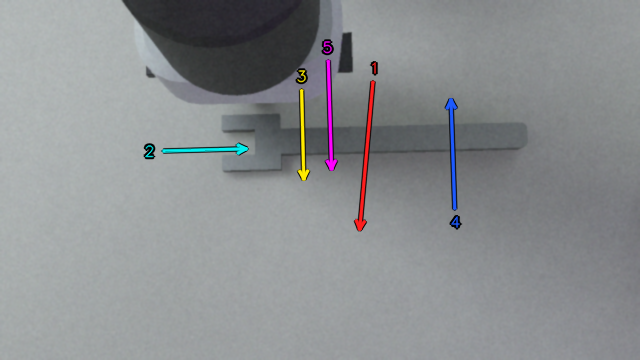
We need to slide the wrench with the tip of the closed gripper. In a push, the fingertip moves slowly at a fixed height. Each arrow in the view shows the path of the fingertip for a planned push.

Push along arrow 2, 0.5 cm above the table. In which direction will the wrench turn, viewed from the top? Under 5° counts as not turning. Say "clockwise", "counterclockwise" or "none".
none
